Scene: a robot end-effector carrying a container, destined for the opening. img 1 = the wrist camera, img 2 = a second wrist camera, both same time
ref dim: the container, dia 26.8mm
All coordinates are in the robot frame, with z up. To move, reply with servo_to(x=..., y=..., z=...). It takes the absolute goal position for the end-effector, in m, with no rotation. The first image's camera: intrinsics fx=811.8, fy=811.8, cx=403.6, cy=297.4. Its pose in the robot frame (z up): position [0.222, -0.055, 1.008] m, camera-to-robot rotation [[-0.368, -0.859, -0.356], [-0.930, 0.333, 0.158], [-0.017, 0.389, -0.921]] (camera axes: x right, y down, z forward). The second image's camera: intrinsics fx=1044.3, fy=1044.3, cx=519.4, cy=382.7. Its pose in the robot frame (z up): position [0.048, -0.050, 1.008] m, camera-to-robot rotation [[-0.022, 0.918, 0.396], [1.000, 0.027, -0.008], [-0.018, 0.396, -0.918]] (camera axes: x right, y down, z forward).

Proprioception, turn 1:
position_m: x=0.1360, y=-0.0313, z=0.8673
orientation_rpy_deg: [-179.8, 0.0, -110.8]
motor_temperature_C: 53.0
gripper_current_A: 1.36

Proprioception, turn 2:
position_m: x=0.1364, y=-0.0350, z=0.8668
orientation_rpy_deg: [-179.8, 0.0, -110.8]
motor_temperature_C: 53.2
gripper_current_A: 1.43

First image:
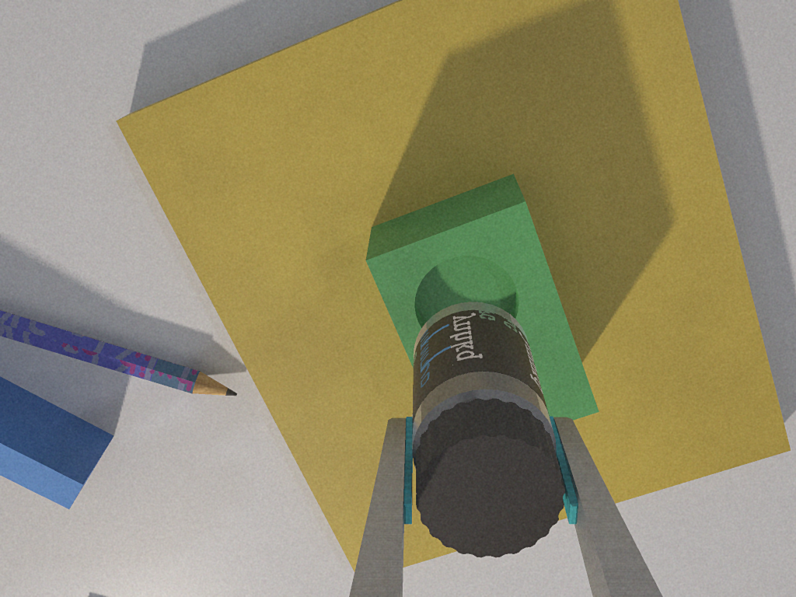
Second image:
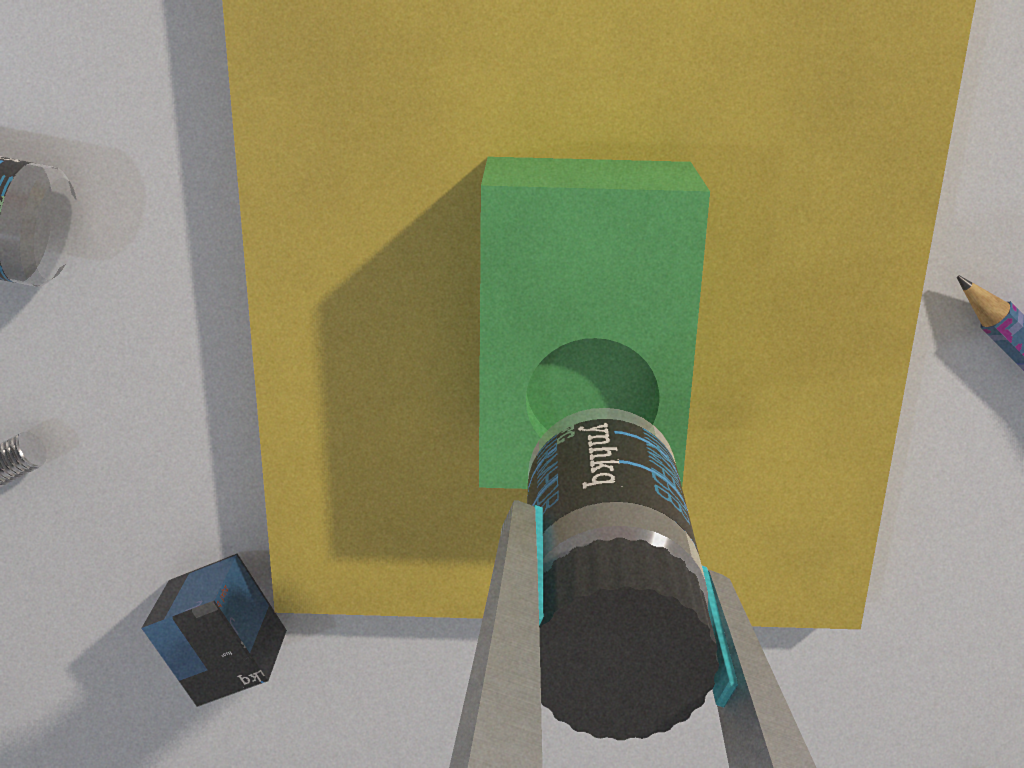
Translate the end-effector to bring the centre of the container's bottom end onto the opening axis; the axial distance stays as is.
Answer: servo_to(x=0.1355, y=-0.0353, z=0.8668)
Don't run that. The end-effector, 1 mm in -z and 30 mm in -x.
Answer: servo_to(x=0.1064, y=-0.0350, z=0.8658)
